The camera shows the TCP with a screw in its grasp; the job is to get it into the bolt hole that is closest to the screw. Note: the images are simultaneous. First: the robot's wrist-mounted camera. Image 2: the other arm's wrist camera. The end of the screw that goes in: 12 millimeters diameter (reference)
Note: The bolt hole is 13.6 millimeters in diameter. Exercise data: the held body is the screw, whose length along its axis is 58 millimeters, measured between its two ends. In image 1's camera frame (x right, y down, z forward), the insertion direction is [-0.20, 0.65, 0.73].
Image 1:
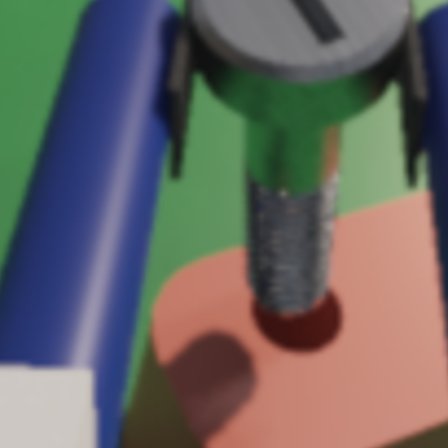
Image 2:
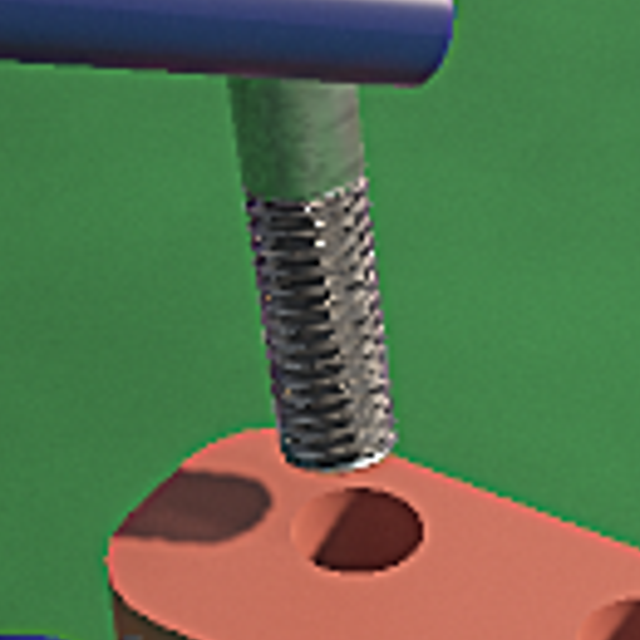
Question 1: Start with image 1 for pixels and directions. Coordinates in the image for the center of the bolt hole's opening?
(297, 311)
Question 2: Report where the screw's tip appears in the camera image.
(287, 278)
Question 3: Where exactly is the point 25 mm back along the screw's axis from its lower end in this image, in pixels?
(291, 174)
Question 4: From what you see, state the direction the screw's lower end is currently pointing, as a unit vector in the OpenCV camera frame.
[-0.02, 0.66, 0.75]
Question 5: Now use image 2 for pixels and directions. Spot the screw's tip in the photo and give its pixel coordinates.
(338, 447)
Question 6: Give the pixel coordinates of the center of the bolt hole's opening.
(357, 530)
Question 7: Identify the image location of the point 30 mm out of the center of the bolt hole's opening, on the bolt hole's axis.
(354, 282)
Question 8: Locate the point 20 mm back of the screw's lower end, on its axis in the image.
(315, 264)
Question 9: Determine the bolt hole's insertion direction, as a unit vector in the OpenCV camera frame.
[-0.02, 0.71, 0.70]
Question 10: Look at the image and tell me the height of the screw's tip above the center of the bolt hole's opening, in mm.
8.5
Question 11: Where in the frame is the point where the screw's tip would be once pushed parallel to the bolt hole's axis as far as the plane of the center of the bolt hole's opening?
(340, 513)
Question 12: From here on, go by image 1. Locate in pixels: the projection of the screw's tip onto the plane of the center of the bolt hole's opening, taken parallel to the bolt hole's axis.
(275, 309)
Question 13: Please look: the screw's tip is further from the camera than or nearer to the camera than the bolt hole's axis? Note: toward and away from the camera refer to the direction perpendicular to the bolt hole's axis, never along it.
nearer
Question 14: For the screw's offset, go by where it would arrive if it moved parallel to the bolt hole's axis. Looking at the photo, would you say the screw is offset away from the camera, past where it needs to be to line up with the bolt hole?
No
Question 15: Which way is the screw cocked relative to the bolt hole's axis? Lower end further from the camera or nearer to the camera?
further
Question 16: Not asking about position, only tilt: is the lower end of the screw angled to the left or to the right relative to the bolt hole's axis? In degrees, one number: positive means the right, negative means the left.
9.7
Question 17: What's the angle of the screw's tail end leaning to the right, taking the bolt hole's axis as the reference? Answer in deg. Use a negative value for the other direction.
-9.7
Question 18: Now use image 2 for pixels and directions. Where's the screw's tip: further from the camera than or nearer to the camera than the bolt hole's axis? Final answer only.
further
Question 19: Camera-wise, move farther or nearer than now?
Nearer
